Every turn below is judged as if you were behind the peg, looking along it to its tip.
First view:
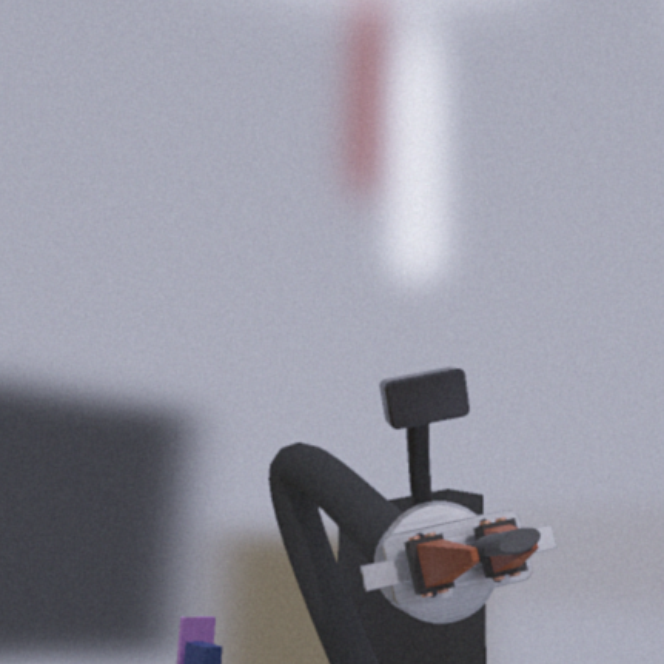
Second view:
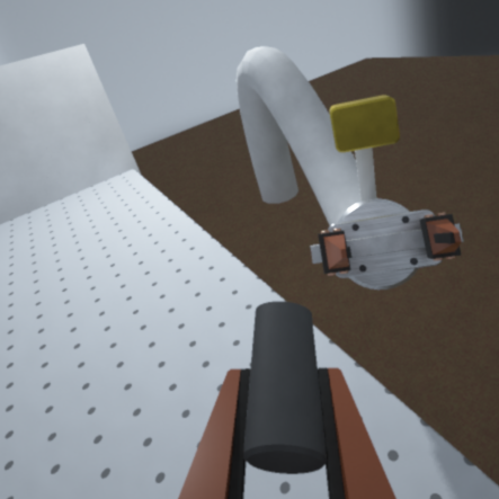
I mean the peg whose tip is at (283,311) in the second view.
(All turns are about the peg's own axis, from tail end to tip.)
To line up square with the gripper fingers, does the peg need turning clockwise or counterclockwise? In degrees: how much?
8 degrees counterclockwise
